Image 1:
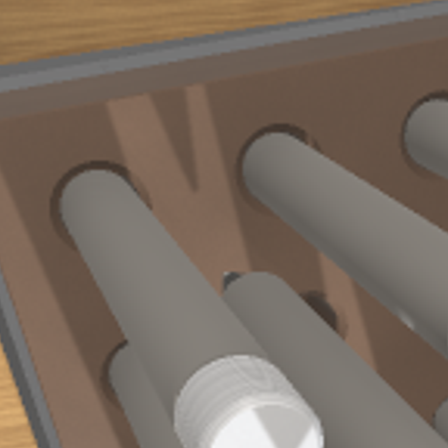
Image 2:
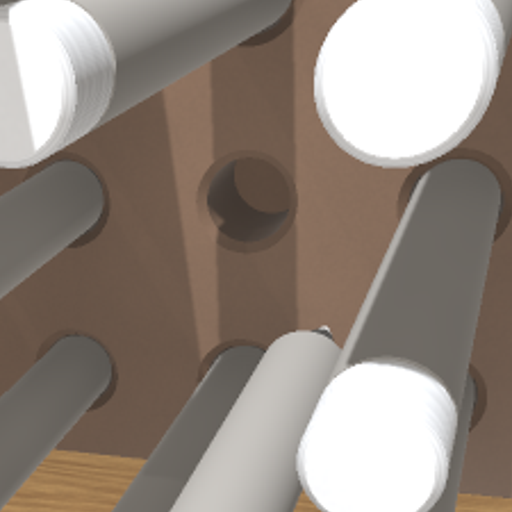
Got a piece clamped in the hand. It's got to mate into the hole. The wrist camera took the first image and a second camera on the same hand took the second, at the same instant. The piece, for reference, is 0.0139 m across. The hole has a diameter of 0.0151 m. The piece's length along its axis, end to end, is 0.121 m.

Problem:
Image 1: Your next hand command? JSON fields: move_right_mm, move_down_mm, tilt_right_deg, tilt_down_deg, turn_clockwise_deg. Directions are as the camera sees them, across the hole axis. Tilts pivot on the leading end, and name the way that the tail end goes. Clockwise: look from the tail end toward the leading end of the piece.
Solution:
{"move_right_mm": 18.2, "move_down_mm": 18.3, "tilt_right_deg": 0, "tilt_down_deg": 0, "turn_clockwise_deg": 0}
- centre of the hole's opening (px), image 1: (307,331)
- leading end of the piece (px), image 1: (226,274)
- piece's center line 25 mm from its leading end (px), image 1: (266,319)
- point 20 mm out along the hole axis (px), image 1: (341,367)
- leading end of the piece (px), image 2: (325,329)
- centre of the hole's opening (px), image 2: (246,202)
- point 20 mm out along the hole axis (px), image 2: (217,233)
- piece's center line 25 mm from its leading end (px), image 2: (297,384)
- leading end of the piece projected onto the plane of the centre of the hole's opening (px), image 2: (333,314)
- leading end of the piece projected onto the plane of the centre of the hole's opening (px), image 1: (215,262)
